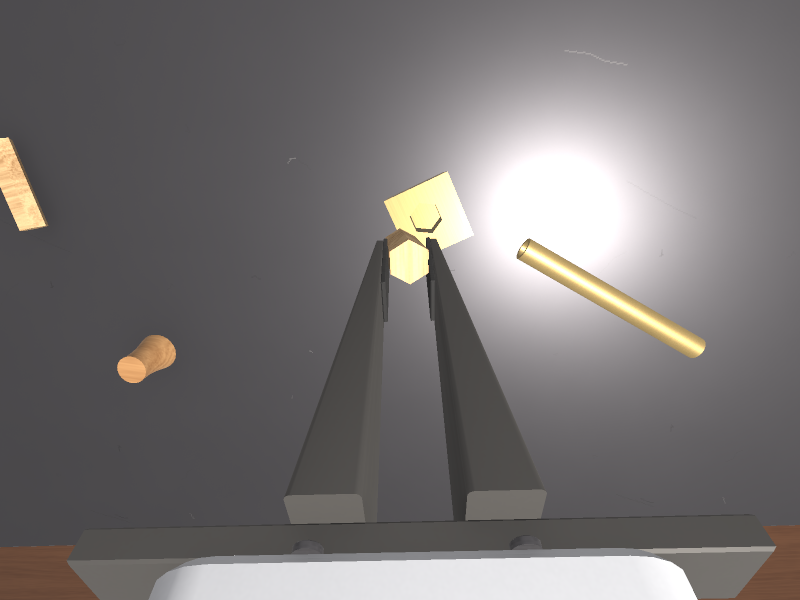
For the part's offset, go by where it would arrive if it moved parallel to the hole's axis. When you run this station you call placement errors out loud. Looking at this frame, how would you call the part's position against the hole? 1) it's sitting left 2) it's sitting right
1
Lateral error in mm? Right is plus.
-12 mm
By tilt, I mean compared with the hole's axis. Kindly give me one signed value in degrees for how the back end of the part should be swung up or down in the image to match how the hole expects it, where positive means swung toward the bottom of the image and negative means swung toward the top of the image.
+2.2°
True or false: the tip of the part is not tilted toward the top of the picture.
True
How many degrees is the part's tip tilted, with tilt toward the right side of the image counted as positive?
-4.9°
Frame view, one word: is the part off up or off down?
down
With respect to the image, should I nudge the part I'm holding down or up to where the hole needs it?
up
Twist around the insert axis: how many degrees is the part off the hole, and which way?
22.7°, clockwise
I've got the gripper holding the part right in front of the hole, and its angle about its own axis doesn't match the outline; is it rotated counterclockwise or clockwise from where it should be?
It's rotated 22.7° clockwise from where it should be.
